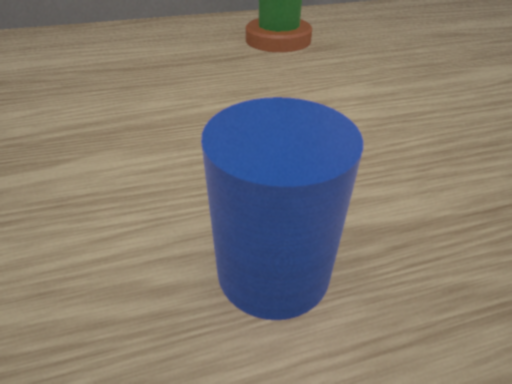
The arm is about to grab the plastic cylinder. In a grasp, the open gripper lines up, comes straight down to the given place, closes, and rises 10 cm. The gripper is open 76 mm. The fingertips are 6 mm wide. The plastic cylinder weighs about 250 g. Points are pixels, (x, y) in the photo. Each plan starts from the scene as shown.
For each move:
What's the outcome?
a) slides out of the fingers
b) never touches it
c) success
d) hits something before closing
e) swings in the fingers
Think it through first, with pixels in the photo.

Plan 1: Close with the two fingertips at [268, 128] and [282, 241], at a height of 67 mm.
Way in: clear.
The fingers overlap it by 21 mm from their tips.
Width at the pads: 62 mm
Once gripped, the pads press on it head-on.
Weight: about 250 g
Center of mass: [276, 212], 3 mm horizontally from the middle of where it's gripped
The pads can hold that.
Answer: c

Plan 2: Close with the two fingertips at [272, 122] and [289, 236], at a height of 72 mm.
Way in: clear.
The fingers overlap it by 17 mm from their tips.
Width at the pads: 62 mm
Once gripped, the pads press on it head-on.
Weight: about 250 g
Center of mass: [276, 212], 2 mm horizontally from the middle of where it's gripped
The pads can hold that.
Answer: c

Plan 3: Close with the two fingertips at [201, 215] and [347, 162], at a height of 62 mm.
Way in: clear.
The fingers overlap it by 27 mm from their tips.
Width at the pads: 62 mm
Once gripped, the pads press on it head-on.
Weight: about 250 g
Center of mass: [276, 212], 1 mm horizontally from the middle of where it's gripped
The pads can hold that.
Answer: c
